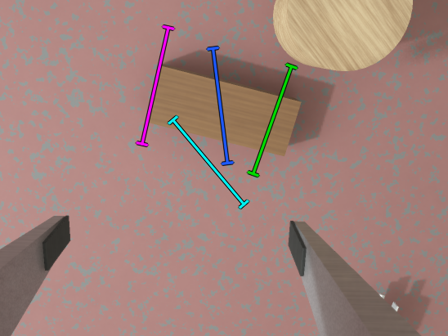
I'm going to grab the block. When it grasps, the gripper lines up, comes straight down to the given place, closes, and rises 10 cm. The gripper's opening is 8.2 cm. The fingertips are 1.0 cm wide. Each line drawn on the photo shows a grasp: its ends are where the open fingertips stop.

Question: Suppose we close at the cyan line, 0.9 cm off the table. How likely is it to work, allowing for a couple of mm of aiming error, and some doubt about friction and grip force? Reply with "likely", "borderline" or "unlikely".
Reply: unlikely
